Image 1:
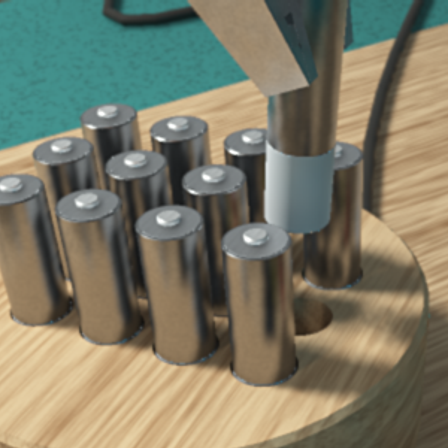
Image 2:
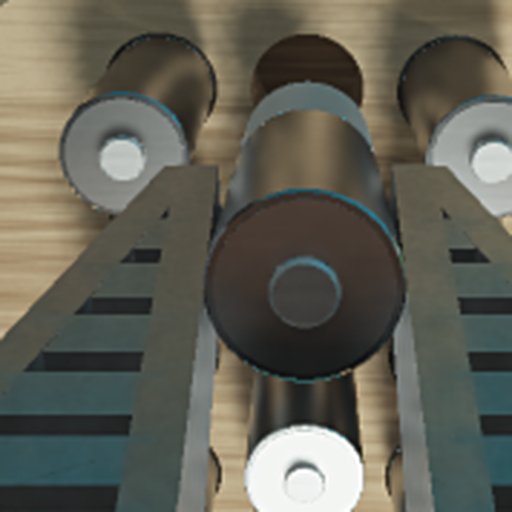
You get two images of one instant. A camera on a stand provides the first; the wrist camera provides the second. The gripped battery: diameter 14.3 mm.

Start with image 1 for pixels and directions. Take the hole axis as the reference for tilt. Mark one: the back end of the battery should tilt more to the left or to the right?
left
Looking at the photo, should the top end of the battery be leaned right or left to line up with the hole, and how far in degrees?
Left, 4.2°
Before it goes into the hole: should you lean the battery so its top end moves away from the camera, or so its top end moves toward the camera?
away
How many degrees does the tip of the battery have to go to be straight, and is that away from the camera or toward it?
1.6°, toward the camera
